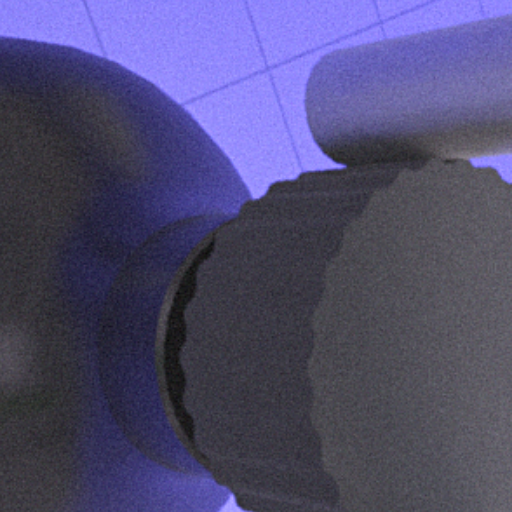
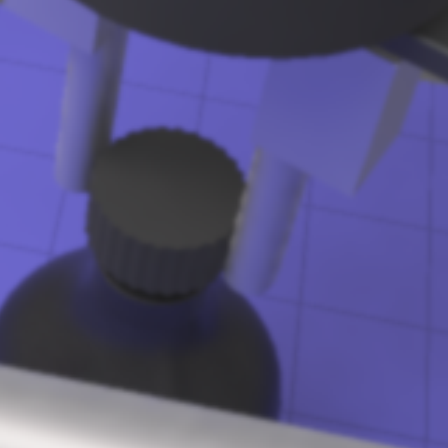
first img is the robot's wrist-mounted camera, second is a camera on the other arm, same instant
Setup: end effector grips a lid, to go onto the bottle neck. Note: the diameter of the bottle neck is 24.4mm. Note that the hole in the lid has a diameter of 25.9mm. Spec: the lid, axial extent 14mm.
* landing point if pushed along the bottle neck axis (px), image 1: (276, 348)
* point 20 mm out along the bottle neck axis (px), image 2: (168, 191)
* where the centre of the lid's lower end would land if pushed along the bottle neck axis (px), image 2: (156, 254)
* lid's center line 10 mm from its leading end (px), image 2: (167, 200)
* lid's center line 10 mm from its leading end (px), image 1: (418, 357)
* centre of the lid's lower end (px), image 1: (332, 351)
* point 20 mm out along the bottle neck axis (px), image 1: (442, 359)
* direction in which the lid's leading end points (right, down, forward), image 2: [-0.05, 0.70, 0.72]
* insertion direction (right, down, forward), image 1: [-0.72, 0.00, 0.70]
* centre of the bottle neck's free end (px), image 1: (276, 348)
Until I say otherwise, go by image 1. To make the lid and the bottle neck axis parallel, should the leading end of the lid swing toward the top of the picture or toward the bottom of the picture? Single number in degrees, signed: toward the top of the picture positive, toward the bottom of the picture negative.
0
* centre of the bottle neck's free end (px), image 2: (155, 254)
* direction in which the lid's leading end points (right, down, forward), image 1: [-0.72, 0.00, 0.70]
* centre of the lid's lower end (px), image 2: (160, 231)
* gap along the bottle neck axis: 7 mm
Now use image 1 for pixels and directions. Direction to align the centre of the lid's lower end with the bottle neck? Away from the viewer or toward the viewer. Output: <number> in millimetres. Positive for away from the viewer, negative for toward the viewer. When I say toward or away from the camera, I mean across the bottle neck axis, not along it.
0
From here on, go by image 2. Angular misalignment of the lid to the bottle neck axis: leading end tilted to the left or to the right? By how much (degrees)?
0°
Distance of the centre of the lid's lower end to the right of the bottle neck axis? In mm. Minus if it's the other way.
0
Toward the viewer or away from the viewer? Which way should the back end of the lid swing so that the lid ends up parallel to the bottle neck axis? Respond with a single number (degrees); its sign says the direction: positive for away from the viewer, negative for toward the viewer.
0
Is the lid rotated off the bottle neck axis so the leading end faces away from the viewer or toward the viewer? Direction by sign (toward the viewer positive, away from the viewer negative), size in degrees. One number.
0
